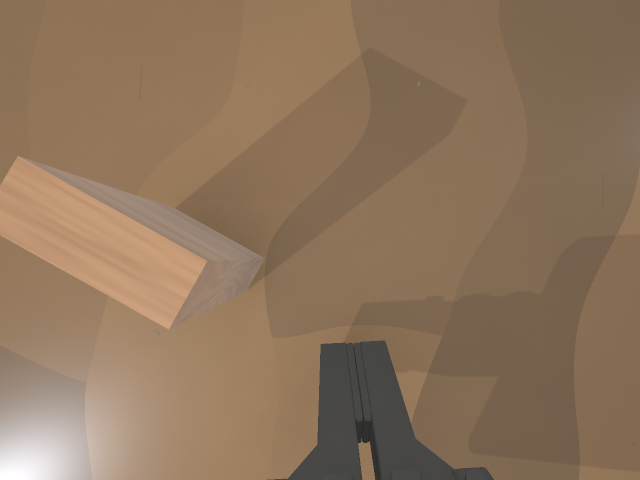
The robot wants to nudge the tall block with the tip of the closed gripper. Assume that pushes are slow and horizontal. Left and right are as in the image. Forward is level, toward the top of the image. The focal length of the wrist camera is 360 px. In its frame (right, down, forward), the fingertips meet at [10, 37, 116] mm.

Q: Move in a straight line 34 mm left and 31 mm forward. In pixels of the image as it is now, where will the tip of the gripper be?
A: [248, 258]

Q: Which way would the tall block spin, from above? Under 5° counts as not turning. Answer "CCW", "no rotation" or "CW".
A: CCW

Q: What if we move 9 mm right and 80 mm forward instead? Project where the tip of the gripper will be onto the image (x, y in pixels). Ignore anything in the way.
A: [379, 110]

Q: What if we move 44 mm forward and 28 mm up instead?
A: [363, 206]
